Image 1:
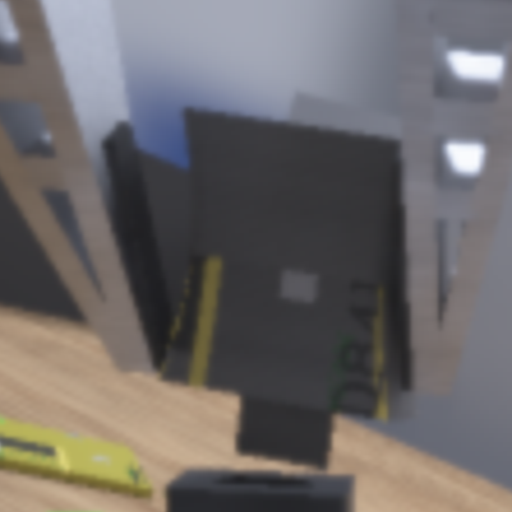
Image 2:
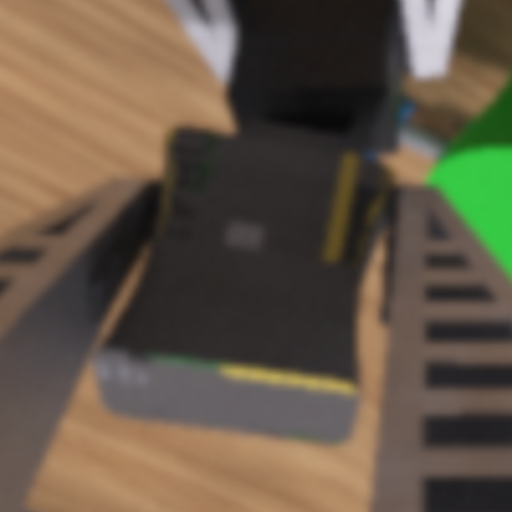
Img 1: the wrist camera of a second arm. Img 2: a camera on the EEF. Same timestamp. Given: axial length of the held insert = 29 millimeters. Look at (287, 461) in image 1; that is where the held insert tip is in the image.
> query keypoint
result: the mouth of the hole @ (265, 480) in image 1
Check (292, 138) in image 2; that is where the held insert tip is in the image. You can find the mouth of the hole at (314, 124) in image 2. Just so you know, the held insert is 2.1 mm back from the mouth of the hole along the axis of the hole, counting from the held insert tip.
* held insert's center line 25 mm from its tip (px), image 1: (319, 193)
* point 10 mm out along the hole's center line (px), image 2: (305, 199)
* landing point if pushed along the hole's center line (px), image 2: (294, 123)
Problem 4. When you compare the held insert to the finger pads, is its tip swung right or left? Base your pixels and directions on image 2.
right
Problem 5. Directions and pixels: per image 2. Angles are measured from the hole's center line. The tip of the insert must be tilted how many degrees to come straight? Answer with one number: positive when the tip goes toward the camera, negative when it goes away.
-5.1°
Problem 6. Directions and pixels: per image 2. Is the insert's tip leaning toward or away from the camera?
It's leaning toward the camera.
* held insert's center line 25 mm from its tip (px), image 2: (239, 357)
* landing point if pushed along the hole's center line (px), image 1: (287, 482)
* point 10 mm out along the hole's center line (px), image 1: (265, 376)
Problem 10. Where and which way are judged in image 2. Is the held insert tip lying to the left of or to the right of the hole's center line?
left
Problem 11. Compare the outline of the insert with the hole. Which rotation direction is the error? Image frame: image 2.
Clockwise
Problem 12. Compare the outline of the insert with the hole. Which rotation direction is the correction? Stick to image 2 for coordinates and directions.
Counterclockwise
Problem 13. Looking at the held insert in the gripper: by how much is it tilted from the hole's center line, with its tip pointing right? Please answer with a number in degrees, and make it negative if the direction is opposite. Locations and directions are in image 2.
4.7
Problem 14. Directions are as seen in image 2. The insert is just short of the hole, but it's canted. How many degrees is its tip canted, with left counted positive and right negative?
-4.7°
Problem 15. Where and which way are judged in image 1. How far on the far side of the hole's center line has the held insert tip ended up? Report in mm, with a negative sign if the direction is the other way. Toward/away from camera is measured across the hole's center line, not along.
-1
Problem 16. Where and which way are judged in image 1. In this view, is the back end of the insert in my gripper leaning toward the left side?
No
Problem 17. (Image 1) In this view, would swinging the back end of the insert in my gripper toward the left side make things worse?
No
